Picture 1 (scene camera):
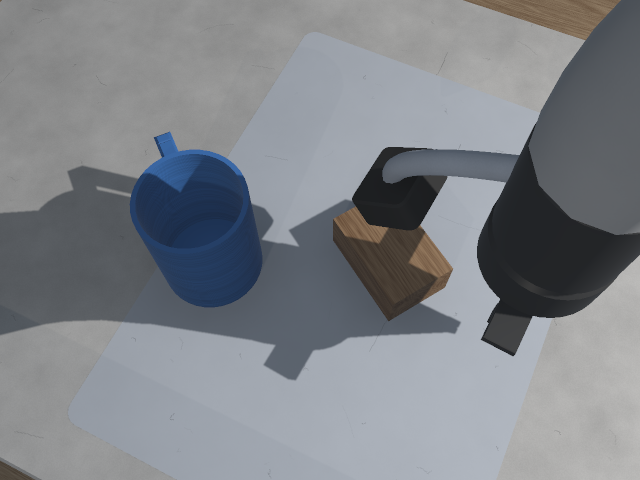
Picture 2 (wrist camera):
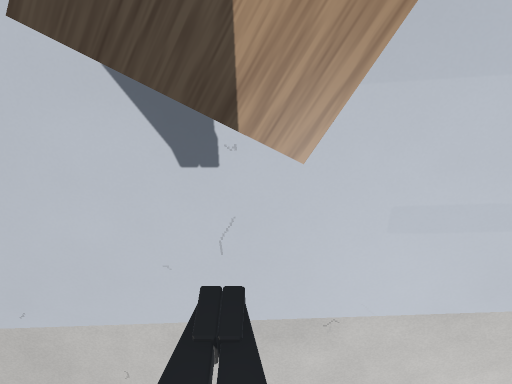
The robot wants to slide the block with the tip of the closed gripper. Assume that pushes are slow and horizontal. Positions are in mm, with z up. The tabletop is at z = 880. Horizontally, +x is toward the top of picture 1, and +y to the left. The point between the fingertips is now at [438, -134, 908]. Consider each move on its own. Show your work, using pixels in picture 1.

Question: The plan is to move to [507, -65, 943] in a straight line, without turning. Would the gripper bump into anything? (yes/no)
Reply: Path of the gripper's tip: [495, 319] to [396, 208]
Height above the table: 28 mm to 63 mm
Nothing is in the way.
Answer: no

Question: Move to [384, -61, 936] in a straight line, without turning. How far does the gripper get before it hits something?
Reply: Path of the gripper's tip: [495, 319] to [397, 389]
Height above the table: 28 mm to 56 mm
Nothing is in the way.
Answer: All the way

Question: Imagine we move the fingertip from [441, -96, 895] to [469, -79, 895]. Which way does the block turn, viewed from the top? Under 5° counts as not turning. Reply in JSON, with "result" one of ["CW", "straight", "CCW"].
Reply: Center of mass: [389, 253]
Path: [437, 322] to [410, 285]
The line of the push goes through the center of mass.
That leaves almost no lever to turn it.
Answer: {"result": "straight"}

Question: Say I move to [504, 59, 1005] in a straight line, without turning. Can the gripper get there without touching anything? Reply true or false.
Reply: Path of the gripper's tip: [495, 319] to [199, 164]
Height above the table: 28 mm to 125 mm
Nothing is in the way.
Answer: true
